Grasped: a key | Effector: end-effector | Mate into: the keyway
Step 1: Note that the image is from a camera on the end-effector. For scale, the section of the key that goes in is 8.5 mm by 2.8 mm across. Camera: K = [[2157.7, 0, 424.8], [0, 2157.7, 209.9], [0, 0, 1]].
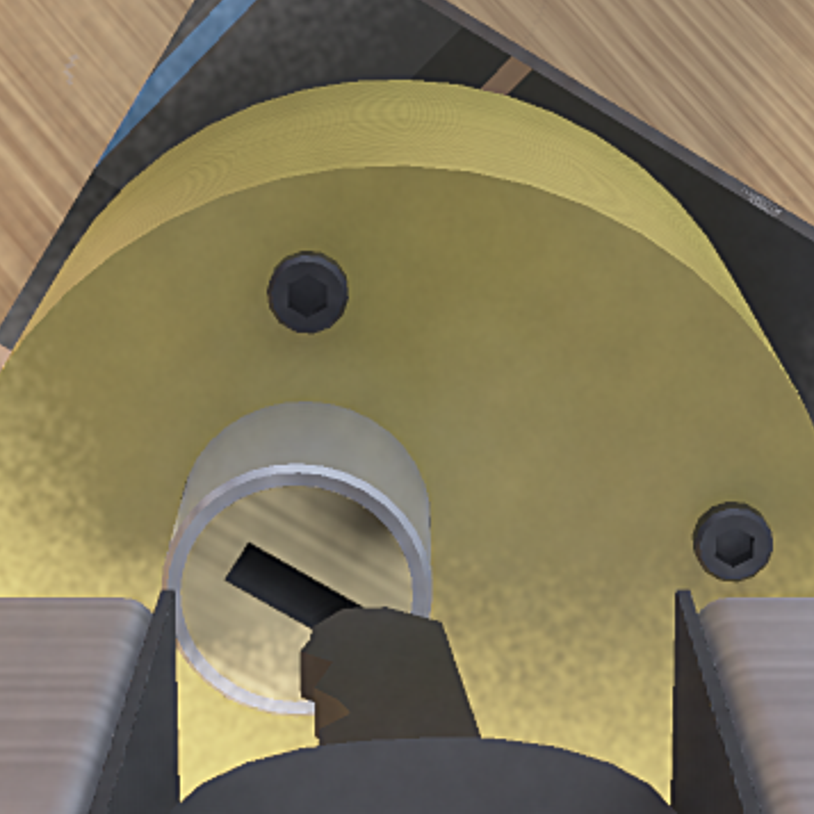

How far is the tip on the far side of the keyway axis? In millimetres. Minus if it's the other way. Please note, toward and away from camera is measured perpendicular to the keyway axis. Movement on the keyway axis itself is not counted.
-0.8

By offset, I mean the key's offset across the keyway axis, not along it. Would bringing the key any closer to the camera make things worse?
Yes

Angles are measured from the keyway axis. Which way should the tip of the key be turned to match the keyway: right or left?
Right

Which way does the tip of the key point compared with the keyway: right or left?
Left

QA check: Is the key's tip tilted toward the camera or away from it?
The tip is tilted 5° away from the camera.

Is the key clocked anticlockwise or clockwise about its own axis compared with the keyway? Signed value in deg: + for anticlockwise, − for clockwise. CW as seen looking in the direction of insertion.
32

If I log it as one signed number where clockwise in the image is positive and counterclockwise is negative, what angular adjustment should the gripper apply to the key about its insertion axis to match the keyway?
32°

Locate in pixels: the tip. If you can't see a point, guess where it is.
x=365, y=630

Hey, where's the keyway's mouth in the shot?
x=296, y=594

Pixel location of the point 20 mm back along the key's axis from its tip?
x=398, y=766

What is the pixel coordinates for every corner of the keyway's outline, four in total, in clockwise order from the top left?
x=248, y=541, x=369, y=609, x=344, y=647, x=223, y=579

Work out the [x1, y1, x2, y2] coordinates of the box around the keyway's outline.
[223, 541, 369, 647]

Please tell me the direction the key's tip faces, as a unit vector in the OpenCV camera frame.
[-0.11, -0.16, 0.98]

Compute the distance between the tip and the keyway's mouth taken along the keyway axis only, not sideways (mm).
6.3 mm

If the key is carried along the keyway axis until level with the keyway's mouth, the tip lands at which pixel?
x=367, y=587

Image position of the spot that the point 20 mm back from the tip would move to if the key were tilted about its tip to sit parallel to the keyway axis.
x=358, y=795
